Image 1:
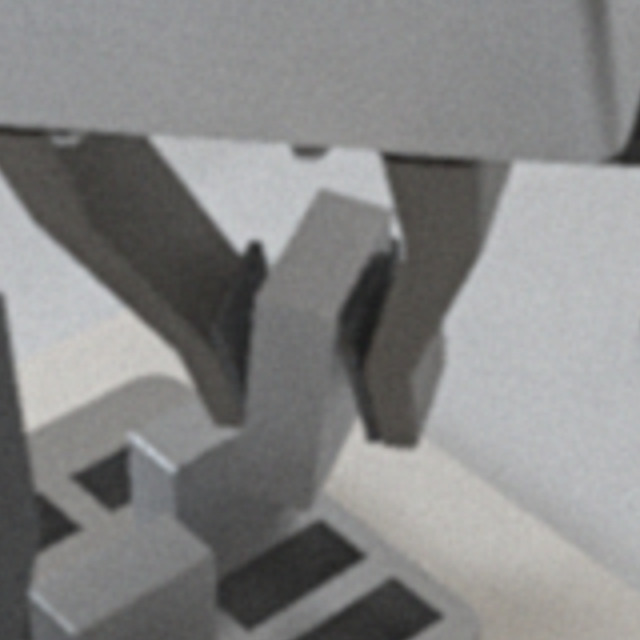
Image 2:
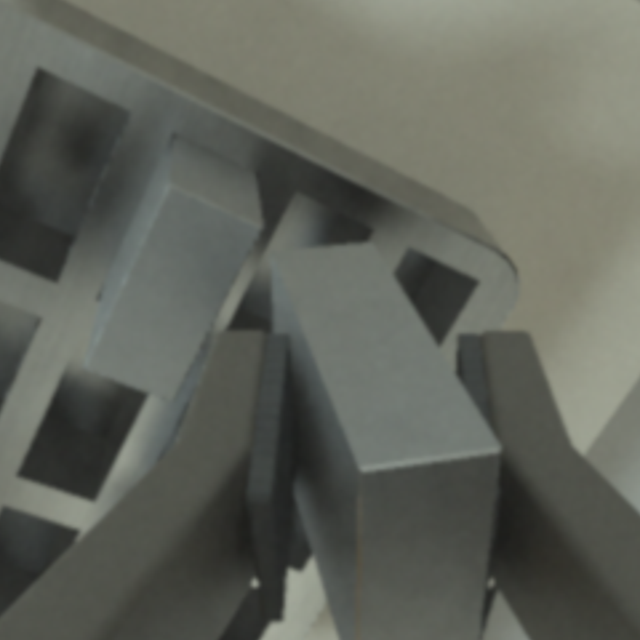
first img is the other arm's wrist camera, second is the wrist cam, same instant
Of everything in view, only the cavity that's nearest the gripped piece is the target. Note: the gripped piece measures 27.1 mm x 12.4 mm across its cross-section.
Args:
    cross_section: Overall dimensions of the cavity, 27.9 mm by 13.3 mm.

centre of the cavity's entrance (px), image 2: (293, 290)
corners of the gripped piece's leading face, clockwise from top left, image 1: (297, 382), (365, 404), (310, 515), (238, 491)
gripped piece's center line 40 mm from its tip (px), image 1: (325, 268)
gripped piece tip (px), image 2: (322, 344)
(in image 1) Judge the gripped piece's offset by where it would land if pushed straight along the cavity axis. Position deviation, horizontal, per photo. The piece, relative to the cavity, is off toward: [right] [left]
Right
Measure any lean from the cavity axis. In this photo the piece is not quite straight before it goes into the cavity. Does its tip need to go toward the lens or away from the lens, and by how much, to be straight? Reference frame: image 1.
Toward the lens, 6°
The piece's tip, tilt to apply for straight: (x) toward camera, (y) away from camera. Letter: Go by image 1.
x
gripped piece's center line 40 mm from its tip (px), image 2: (412, 552)
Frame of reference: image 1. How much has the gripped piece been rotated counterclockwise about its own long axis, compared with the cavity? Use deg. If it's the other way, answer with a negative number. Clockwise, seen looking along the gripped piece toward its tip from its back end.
29
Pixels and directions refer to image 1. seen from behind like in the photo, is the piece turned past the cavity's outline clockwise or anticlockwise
anticlockwise
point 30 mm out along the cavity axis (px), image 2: (311, 381)
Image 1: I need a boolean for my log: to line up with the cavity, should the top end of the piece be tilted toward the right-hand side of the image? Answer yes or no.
no
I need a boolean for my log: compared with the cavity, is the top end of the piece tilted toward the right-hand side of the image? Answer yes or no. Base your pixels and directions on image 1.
yes
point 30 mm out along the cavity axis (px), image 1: (286, 443)
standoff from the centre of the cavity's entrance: 27 mm
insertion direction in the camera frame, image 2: [-0.15, -0.46, 0.88]
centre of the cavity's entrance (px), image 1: (285, 573)
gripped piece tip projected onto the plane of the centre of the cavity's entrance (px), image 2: (304, 267)
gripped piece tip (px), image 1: (303, 446)
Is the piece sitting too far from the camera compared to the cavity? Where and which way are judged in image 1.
Yes
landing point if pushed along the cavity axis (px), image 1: (302, 561)
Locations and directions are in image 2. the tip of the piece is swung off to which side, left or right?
left
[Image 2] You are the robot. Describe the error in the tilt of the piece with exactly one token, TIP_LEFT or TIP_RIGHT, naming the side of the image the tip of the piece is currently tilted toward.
TIP_LEFT
